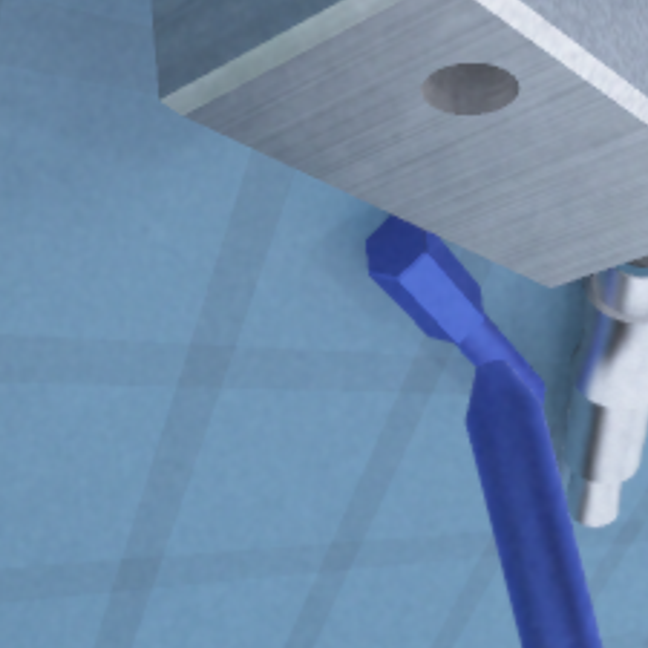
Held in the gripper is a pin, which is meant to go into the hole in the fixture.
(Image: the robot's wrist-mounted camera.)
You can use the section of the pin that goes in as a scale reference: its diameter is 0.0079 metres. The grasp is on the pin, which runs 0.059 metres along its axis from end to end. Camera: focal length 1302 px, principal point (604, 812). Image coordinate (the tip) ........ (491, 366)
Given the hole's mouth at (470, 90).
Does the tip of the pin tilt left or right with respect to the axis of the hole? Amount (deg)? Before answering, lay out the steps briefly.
Tip at (491, 366)
20 mm back along its center line: (541, 563)
If it were straight, that would be at (507, 569)
The difference has a component of 34.0 px right
At about 10.09 px/mm, that's 34.0 / 10.09 = 3.4 mm
Its back end leans asin(3.4 / 20) = 10° that way, so its tip points left
So: Left, 10°
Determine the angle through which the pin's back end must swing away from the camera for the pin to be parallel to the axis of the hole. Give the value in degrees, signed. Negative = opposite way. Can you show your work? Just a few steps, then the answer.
If it were straight, the pin would be seen about 72° from end-on
It's seen about 71° from end-on
Its back end leans 72 - 71 = 1° closer to the camera, so its tip points farther from the camera
So: +1
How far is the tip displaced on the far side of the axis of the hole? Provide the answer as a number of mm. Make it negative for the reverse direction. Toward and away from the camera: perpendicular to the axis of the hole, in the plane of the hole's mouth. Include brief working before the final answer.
Tip at (491, 366), hole at (470, 90)
Gap along the axis ≈ 28.0 mm
Pushed straight in, it lands at (469, 81)
Its miss has a component of 9.1 px closer to the camera
Scale that way ≈ 5.44 px/mm
Offset = 9.1 / 5.44 = 1.7 mm
So: -1.7
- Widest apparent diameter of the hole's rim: 98 px
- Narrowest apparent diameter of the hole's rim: 52 px
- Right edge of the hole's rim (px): (519, 87)
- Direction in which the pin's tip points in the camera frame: [-0.24, -0.97, -0.01]
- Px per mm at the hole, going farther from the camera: 5.4
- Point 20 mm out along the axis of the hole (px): (485, 292)
